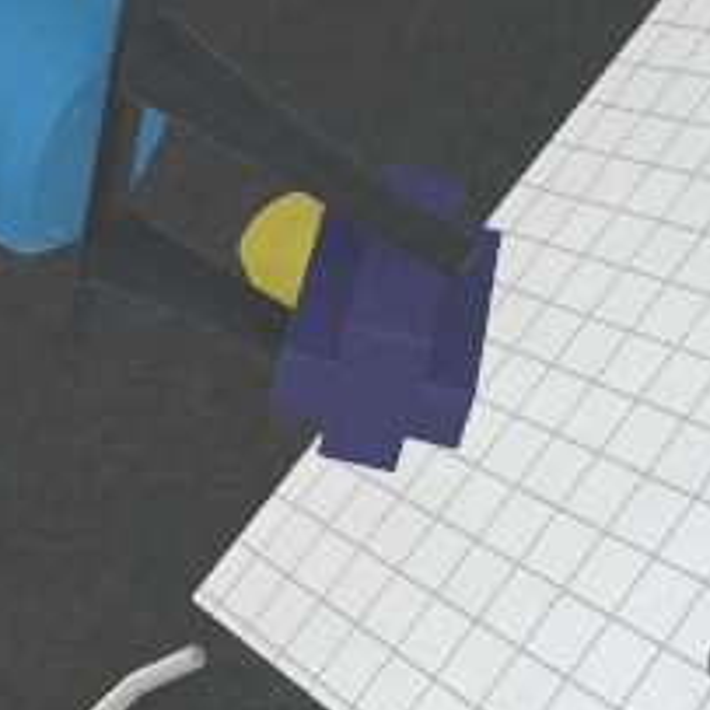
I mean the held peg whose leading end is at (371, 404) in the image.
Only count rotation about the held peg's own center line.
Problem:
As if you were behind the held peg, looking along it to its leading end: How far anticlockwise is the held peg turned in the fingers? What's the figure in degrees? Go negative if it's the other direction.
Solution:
-5
